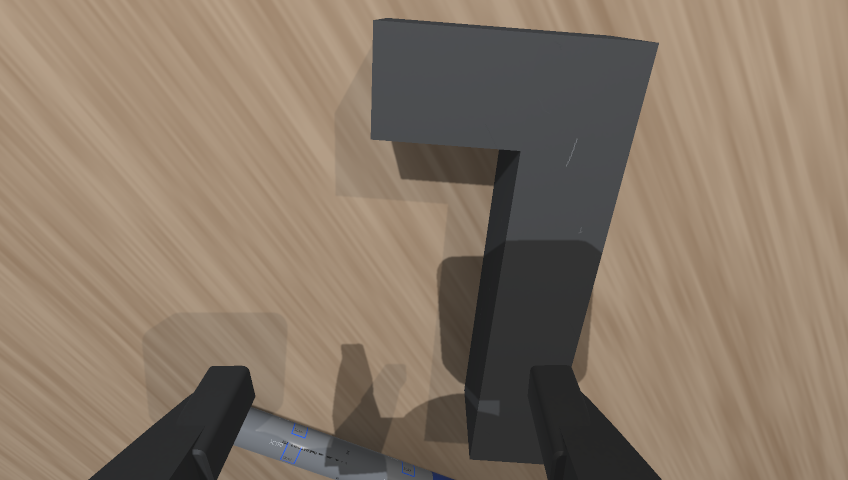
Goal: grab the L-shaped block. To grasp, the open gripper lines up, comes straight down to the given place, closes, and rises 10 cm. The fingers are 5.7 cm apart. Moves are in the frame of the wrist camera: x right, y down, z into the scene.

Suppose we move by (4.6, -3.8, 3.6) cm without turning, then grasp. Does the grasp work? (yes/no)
yes
